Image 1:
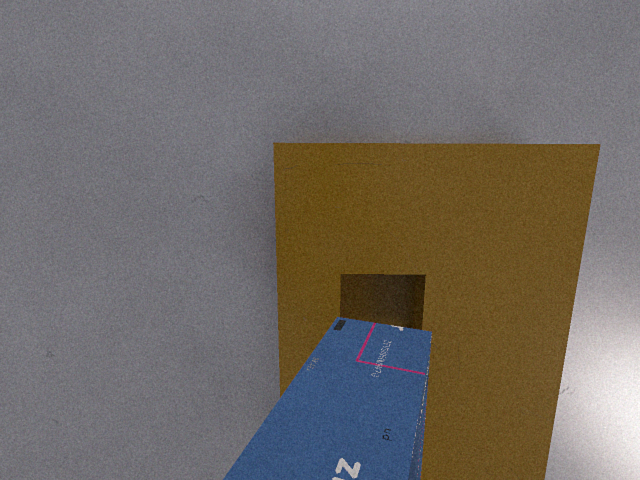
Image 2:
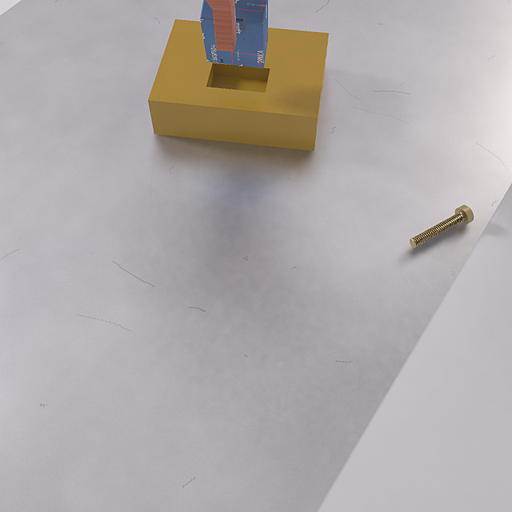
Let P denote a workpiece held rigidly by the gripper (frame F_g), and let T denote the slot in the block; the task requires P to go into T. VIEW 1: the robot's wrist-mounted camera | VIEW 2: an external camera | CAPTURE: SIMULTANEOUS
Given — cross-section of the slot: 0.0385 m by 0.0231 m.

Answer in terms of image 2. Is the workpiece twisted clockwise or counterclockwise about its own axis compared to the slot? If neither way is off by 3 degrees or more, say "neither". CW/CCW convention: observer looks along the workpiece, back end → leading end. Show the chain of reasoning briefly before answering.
Across its leading end, its midline runs from (210, 48) to (264, 54)
Matched to the slot, that would run from (210, 48) to (264, 54)
So it's rolled about 0°
Final answer: neither

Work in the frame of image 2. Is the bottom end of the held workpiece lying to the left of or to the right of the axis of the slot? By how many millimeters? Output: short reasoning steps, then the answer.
Leading end at (237, 51), slot at (238, 77)
Gap along the axis ≈ 23.8 mm
Pushed straight in, it lands at (238, 81)
Its miss has a component of 0.3 px right
Scale that way ≈ 1.54 px/mm
Offset = 0.3 / 1.54 = 0.2 mm
Final answer: Right, 0.2 mm

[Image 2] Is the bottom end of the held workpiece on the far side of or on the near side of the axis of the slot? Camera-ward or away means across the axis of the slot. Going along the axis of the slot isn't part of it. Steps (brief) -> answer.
Image 2: leading end at (237, 51), slot at (238, 77)
Image 1: leading end at (380, 394), slot at (380, 339)
Let g be the gap along the axis, d the offset away from image 2's camera, and s the offset to the right in image 2
s ≈ 0.2 mm
In image 2 it looks 15.6 mm out along the axis: 0.75 g + 0.66 d = 15.6
In image 1 it looks -3.5 mm across the axis (right is positive): 0.99 d - 0.11 s = -3.5
Solving: g = 23.9 mm, d = -3.5 mm
Final answer: Near side

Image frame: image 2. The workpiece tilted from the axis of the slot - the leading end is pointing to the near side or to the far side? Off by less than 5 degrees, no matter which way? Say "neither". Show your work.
Leading end at (237, 51)
10 mm back along its center line: (237, 42)
If it were straight, that would be at (237, 38)
The difference has a component of 3.6 px to the near side
At about 1.08 px/mm, that's 3.6 / 1.08 = 3.3 mm
Its back end leans asin(3.3 / 10) = 19° that way, so its leading end points to the far side
Final answer: Far side
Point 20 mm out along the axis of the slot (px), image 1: (393, 381)
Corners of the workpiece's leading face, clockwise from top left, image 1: (341, 318), (428, 332), (418, 467), (340, 446)
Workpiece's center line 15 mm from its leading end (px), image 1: (364, 445)
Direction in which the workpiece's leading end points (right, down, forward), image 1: [0.33, -0.25, 0.91]
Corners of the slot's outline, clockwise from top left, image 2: (212, 63), (270, 68), (265, 92), (206, 86)
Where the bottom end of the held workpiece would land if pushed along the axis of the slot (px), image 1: (368, 341)
